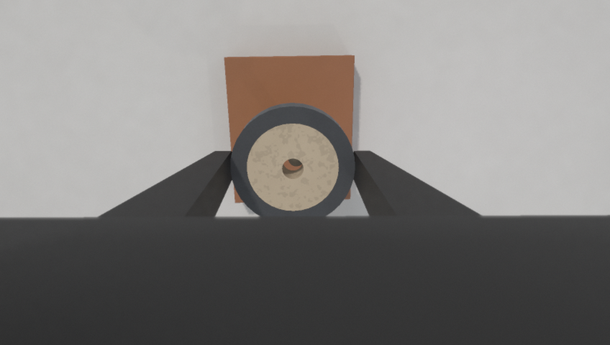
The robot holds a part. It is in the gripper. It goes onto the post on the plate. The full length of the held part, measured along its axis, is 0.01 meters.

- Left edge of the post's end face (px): [288, 159]
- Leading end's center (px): [293, 160]
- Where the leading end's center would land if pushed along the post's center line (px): [292, 158]
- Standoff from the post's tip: 3 mm

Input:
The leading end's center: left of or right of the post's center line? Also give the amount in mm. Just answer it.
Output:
Left, 1 mm

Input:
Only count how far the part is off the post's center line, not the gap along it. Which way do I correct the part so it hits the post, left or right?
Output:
right
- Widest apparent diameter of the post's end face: 16 px
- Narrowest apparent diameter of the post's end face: 15 px
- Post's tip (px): [296, 158]
